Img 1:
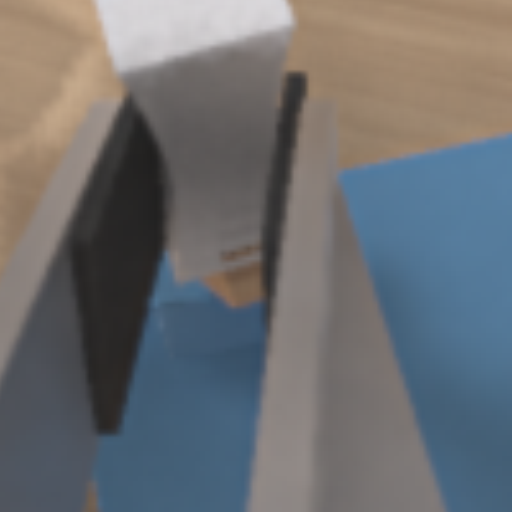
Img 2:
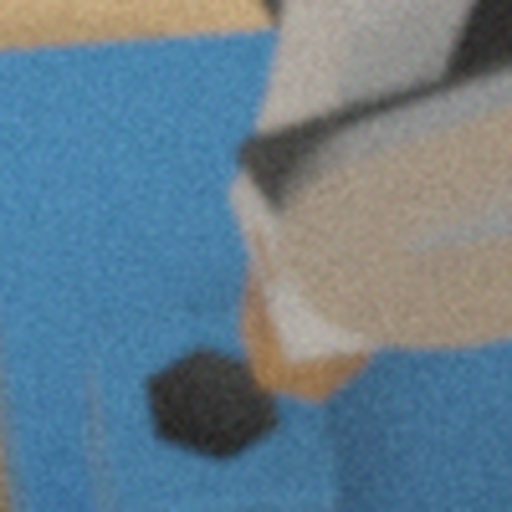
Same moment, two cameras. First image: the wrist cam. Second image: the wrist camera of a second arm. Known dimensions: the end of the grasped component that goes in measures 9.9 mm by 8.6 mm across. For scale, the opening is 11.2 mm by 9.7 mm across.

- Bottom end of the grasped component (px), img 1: [244, 273]
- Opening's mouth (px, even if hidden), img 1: [215, 231]
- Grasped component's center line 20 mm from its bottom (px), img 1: [226, 183]
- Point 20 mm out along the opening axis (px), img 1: [194, 139]
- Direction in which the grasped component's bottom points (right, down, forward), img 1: [-0.05, 0.61, 0.79]
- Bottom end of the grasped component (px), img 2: [302, 355]
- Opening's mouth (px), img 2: [212, 403]
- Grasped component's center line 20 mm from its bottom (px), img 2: [335, 174]
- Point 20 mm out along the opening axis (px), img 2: [234, 227]
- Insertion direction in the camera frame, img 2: [-0.03, 0.53, 0.85]
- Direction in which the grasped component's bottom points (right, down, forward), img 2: [-0.03, 0.53, 0.85]
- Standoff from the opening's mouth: 1.8 mm
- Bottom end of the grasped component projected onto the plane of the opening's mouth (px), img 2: [300, 370]
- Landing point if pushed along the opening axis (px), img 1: [246, 280]
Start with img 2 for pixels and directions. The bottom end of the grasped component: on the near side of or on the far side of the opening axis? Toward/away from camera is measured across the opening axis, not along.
Far side
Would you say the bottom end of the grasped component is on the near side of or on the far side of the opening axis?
Far side
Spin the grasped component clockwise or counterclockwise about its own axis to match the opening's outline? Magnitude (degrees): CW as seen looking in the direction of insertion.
Clockwise, 5°
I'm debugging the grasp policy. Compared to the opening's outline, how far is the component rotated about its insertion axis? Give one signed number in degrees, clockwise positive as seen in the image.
-5°
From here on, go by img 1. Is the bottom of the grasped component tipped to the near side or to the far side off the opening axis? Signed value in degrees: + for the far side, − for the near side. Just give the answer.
0
